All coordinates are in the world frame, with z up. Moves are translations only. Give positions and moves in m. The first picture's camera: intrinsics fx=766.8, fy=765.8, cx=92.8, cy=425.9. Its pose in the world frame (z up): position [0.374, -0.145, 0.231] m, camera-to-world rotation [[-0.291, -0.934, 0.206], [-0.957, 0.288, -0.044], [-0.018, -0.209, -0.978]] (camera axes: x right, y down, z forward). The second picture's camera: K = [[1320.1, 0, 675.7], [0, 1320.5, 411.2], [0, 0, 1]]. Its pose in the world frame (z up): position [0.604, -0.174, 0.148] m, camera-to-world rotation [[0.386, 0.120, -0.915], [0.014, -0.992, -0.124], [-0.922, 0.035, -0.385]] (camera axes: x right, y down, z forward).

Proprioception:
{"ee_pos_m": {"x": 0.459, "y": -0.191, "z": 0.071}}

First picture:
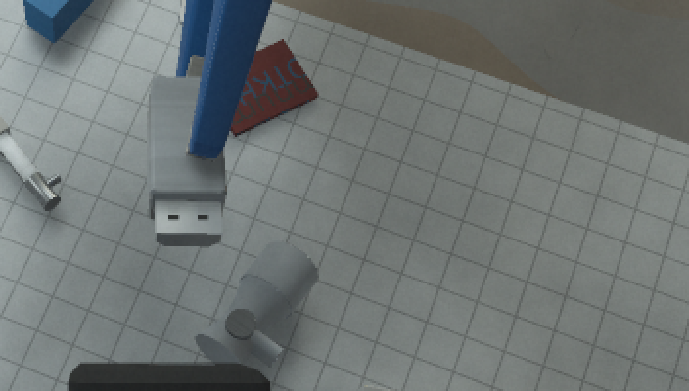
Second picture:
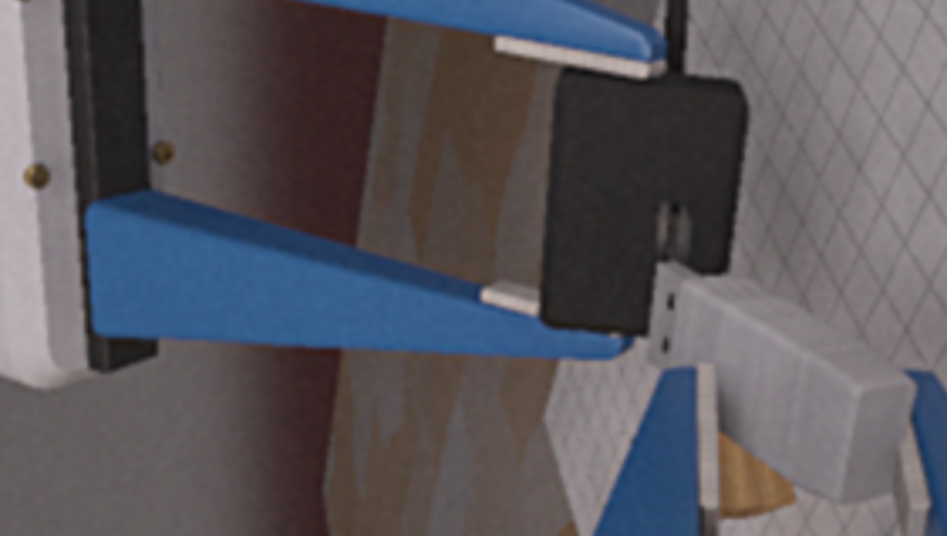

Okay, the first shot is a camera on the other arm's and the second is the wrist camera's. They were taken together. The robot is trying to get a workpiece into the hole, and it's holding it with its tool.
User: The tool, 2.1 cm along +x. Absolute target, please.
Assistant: {"x": 0.480, "y": -0.191, "z": 0.071}
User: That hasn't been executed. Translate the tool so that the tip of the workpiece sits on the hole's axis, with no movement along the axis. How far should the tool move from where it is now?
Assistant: {"x": 0.001, "y": 0.001, "z": -0.001}
